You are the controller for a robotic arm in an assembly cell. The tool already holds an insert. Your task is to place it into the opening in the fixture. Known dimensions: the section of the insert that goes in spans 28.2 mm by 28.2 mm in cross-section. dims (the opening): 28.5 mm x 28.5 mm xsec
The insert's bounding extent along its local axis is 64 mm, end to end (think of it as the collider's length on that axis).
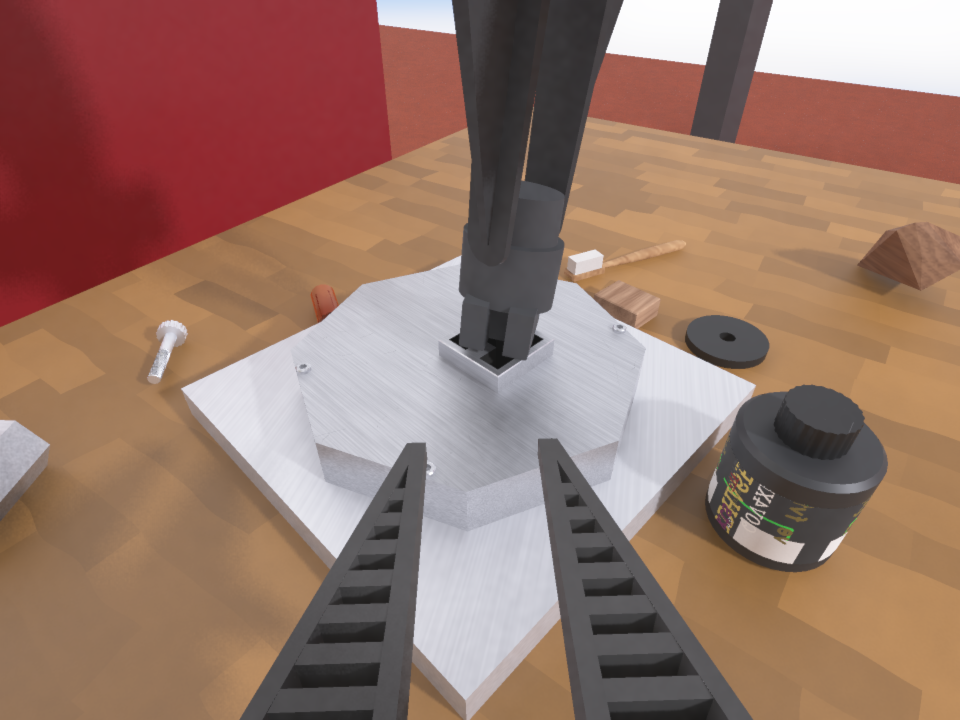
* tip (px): (499, 334)
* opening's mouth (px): (496, 339)
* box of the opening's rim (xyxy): [449, 315, 543, 366]
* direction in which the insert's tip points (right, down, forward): [-0.09, 0.77, 0.64]
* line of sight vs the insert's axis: 53 degrees
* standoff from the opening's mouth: 1.5 mm
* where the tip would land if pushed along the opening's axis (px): (499, 337)
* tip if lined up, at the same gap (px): (496, 336)
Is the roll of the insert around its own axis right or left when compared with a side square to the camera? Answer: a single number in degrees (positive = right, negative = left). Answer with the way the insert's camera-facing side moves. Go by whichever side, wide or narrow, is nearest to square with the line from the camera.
-8
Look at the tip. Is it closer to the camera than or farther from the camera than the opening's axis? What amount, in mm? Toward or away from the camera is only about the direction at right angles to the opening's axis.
1.5 mm farther
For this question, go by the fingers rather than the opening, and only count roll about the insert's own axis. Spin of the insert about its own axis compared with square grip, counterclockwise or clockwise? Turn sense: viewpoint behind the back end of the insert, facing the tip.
counterclockwise
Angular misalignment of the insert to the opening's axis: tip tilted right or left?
left
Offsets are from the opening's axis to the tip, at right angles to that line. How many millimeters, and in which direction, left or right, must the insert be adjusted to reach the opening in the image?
1.4 mm, left
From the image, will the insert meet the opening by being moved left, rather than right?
Yes
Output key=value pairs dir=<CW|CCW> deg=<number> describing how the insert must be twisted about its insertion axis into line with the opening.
dir=CW deg=31
